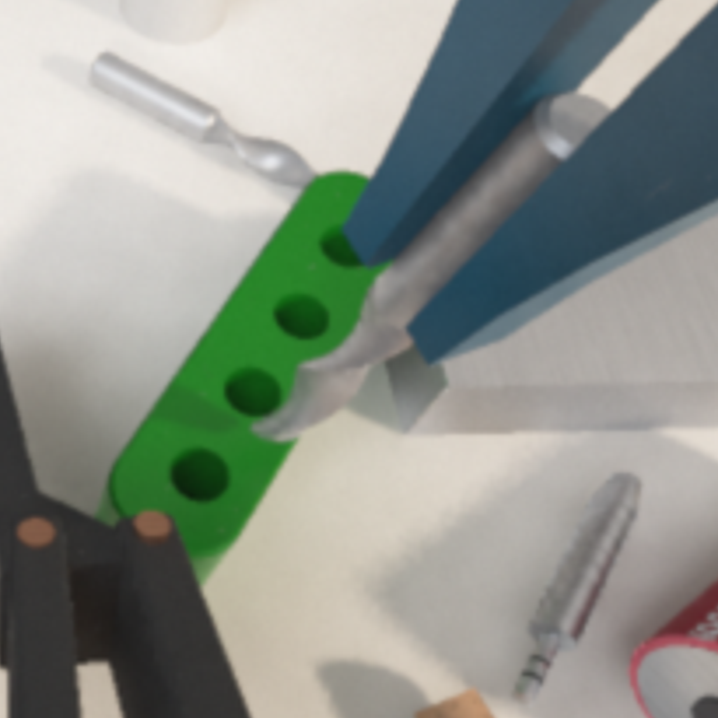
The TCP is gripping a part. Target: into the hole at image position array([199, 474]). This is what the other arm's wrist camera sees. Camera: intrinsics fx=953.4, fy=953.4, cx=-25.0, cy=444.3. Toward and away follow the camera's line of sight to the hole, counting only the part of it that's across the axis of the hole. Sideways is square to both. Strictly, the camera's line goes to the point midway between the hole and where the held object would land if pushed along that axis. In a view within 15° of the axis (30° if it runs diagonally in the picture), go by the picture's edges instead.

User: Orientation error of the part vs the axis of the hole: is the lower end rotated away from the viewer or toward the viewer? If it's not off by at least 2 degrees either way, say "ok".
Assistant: ok
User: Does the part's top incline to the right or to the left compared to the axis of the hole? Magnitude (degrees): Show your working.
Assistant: Lower end at [276, 429]
50 mm back along its center line: [450, 257]
If it were straight, that would be at [407, 230]
The difference has a component of 50.6 px to the right
At about 9.22 px/mm, that's 50.6 / 9.22 = 5.5 mm
Its top leans asin(5.5 / 50) = 6° that way, so its lower end points to the left
Answer: 6 degrees right
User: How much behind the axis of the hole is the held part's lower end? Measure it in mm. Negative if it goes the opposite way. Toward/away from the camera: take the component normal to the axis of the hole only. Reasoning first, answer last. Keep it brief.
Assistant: Lower end at [276, 429], hole at [199, 474]
Gap along the axis ≈ 5.7 mm
Pushed straight in, it lands at [266, 445]
Its miss has a component of 58.5 px away from the viewer
Scale that way ≈ 5.3 px/mm
Offset = 58.5 / 5.3 = 11.0 mm
Answer: 11.0
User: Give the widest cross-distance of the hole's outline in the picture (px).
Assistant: 63
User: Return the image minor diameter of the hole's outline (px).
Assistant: 54
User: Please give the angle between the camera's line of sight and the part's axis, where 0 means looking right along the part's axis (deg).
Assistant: 33
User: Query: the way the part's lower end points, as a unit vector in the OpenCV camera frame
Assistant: [-0.10, 0.37, 0.92]
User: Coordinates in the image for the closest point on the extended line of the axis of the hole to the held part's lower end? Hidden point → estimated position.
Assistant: [207, 459]
